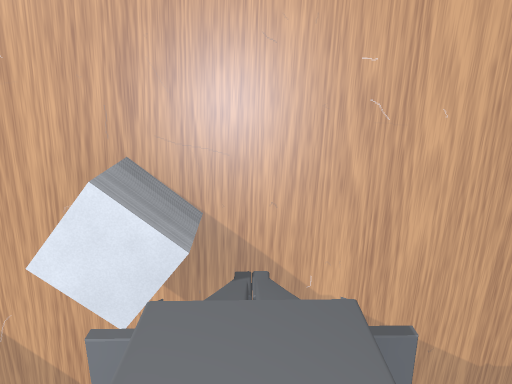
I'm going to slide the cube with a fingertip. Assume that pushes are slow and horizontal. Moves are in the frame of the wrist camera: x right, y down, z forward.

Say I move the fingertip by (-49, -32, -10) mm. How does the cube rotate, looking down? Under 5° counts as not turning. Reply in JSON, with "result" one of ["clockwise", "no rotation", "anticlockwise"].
{"result": "anticlockwise"}

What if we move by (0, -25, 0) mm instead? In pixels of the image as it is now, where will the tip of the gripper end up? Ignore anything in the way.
(251, 228)

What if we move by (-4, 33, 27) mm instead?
(245, 334)

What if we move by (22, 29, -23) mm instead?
(307, 372)

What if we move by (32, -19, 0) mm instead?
(323, 241)

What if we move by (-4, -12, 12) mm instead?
(244, 252)
